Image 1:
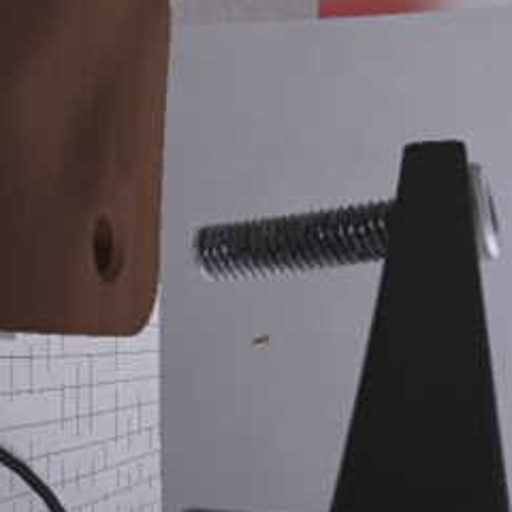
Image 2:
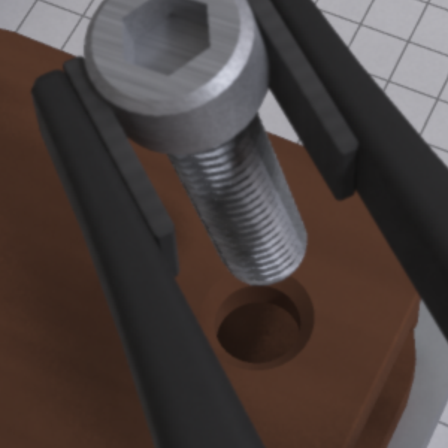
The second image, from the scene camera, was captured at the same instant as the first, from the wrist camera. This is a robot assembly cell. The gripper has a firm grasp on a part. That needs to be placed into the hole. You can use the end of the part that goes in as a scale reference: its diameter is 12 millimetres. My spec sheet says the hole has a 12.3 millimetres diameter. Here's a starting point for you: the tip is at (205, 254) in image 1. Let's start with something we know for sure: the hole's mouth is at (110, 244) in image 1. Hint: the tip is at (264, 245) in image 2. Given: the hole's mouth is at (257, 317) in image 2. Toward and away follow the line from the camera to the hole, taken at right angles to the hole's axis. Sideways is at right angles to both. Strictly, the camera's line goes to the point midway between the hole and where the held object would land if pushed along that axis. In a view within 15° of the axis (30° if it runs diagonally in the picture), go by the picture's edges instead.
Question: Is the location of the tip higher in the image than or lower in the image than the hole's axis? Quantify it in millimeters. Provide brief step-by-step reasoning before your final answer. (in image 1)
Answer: Tip at (205, 254), hole at (110, 244)
Gap along the axis ≈ 19.8 mm
Pushed straight in, it lands at (112, 249)
Its miss has a component of 5.3 px toward the bottom of the picture
Scale that way ≈ 4.8 px/mm
Offset = 5.3 / 4.8 = 1.1 mm
Answer: Lower, 1.1 mm

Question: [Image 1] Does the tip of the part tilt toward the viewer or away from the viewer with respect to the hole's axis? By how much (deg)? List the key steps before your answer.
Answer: If it were straight, the part would be seen about 72° from end-on
It's seen about 65° from end-on
Its rear end leans 72 - 65 = 7° toward the viewer, so its tip points away from the viewer
Answer: Away, 7 degrees

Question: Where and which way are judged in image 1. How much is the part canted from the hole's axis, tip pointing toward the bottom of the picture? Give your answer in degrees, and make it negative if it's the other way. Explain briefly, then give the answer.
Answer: Tip at (205, 254)
50 mm back along its center line: (458, 215)
If it were straight, that would be at (465, 248)
The difference has a component of 32.6 px toward the top of the picture
At about 5.22 px/mm, that's 32.6 / 5.22 = 6.2 mm
Its rear end leans asin(6.2 / 50) = 7° that way, so its tip points toward the bottom of the picture
Answer: 7

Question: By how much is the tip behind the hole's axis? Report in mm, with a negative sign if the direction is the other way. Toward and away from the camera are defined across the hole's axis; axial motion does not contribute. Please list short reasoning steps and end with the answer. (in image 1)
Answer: Image 1: tip at (205, 254), hole at (110, 244)
Image 2: tip at (264, 245), hole at (257, 317)
Let g be the gap along the axis, d the offset away from image 1's camera, and s the offset downward in image 1
s ≈ 1.1 mm
In image 1 it looks 18.6 mm out along the axis: 0.92 g + 0.4 d = 18.6
In image 2 it looks 9.4 mm out along the axis: 0.44 g + 0.82 d - 0.37 s = 9.4
Solving: g = 19.6 mm, d = 1.4 mm
Answer: 1.4
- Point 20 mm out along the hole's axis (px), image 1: (204, 248)
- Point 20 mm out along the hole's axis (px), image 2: (253, 250)
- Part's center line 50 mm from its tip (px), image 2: (178, 61)
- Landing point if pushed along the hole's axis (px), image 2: (267, 312)

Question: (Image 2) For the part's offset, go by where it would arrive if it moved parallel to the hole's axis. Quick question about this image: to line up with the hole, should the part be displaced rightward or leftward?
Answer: It should be displaced leftward.

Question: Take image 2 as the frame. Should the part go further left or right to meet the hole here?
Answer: left

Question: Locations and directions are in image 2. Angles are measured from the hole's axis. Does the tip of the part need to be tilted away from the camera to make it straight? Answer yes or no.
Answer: no
